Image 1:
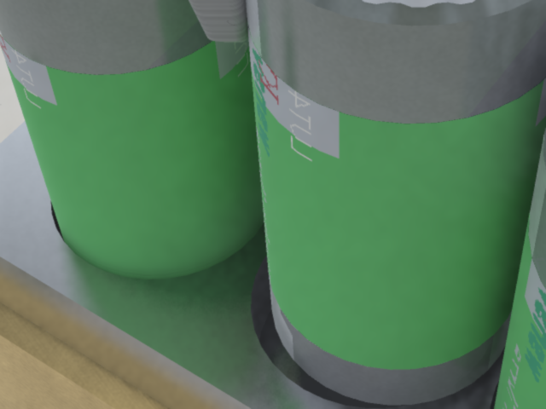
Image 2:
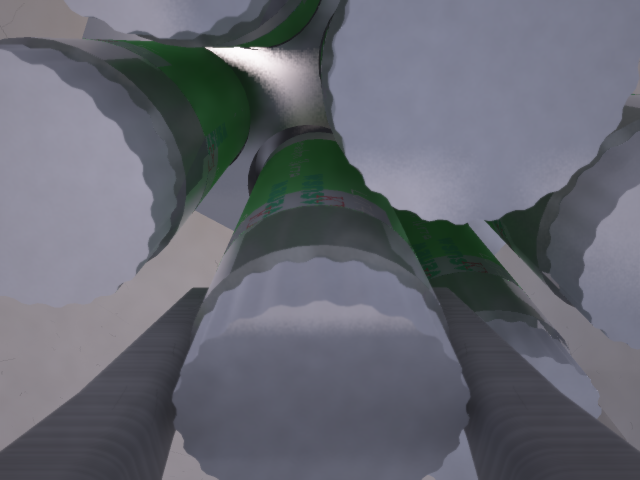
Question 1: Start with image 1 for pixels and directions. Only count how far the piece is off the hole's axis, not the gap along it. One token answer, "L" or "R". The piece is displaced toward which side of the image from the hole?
R
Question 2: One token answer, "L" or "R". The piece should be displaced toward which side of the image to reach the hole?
L
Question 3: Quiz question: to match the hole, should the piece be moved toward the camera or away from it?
Away from it
